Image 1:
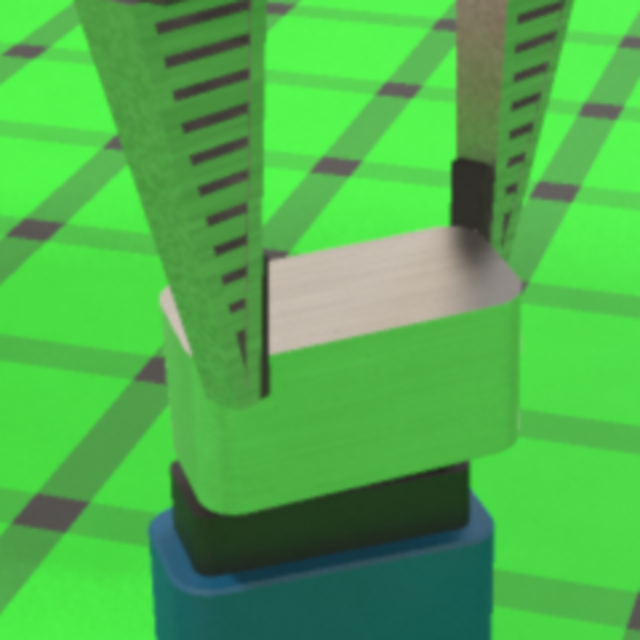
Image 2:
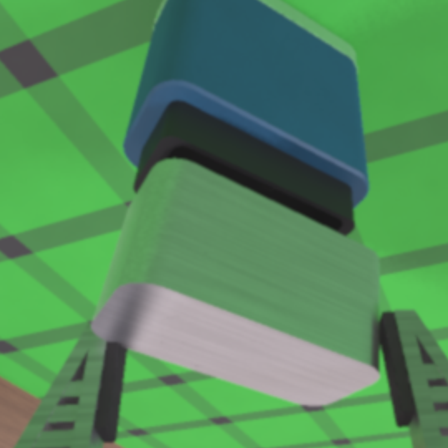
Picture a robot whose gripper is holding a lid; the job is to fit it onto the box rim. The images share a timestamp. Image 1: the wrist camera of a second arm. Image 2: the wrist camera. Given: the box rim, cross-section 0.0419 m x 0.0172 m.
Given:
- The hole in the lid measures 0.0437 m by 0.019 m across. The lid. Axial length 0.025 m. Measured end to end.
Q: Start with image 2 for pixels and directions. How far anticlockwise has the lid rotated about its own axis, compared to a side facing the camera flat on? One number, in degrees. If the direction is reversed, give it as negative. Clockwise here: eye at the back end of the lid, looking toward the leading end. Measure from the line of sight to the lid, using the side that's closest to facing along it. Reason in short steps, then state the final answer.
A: Across its leading end, its midline runs from (140, 186) to (354, 282)
Square to the camera, that would run from (133, 220) to (377, 257)
So it's rolled about 24° clockwise
Answer: -24
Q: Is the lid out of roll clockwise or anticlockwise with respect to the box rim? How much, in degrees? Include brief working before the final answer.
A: Across its leading end, its midline runs from (140, 186) to (354, 282)
Matched to the box rim, that would run from (141, 185) to (353, 283)
So it's rolled about 1° anticlockwise
Answer: Anticlockwise, 1°
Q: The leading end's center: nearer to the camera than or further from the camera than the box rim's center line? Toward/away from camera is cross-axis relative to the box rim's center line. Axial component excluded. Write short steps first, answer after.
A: Image 2: leading end at (256, 238), box rim at (248, 208)
Image 1: leading end at (346, 439), box rim at (320, 464)
Let g be the gap along the axis, d the offset away from image 2's camera, and s the offset to the right in image 2
s ≈ 2.0 mm
In image 2 it looks 5.6 mm out along the axis: 0.73 g + 0.68 d - 0.01 s = 5.6
In image 1 it looks 3.5 mm out along the axis: 0.86 g - 0.36 d + 0.37 s = 3.5
Solving: g = 4.6 mm, d = 3.3 mm
Answer: Further
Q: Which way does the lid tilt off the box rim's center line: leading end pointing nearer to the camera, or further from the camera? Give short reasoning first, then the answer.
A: Leading end at (256, 238)
20 mm back along its center line: (243, 328)
If it were straight, that would be at (252, 326)
The difference has a component of 2.6 px further from the camera
At about 2.97 px/mm, that's 2.6 / 2.97 = 0.9 mm
Its back end leans asin(0.9 / 20) = 3° that way, so its leading end points nearer to the camera
Answer: Nearer
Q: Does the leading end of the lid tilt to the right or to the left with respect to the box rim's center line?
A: Right
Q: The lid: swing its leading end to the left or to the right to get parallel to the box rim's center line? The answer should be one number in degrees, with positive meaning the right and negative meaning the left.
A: -4
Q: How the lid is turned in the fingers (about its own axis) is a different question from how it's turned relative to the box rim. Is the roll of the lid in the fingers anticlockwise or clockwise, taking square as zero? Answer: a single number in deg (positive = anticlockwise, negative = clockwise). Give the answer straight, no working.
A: -31
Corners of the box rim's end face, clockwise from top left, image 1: (165, 460), (434, 413), (476, 468), (195, 521)
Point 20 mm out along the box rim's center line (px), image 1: (318, 342)
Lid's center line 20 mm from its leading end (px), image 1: (342, 322)
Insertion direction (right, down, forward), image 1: [0.01, 0.88, 0.47]
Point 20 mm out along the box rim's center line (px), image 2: (242, 293)
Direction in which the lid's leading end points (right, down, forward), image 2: [0.09, -0.83, 0.55]
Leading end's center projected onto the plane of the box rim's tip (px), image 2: (257, 221)
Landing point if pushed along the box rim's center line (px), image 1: (346, 467)
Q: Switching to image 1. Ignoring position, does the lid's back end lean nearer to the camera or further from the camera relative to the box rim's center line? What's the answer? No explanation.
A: Nearer
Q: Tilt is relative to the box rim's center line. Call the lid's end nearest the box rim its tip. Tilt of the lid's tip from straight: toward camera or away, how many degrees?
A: Away, 5°
